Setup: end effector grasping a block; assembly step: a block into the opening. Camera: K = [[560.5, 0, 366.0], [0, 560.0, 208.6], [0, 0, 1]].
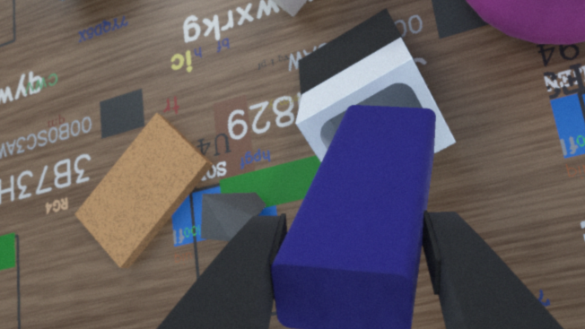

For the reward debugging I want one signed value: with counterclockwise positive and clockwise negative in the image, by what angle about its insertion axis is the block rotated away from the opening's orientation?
-29°

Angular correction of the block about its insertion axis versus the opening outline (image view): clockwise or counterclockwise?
counterclockwise

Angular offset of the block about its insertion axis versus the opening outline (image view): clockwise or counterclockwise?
clockwise

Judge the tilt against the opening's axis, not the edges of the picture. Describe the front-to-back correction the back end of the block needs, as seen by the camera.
Leaning toward the camera

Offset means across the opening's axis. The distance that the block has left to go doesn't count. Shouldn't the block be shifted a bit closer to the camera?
No

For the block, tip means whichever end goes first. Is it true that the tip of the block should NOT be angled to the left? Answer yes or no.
no

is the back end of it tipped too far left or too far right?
left

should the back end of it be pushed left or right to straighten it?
right

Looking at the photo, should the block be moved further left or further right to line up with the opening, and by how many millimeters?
Further left, 4.5 mm

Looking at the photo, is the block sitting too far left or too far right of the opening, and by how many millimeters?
Too far right, 4.5 mm
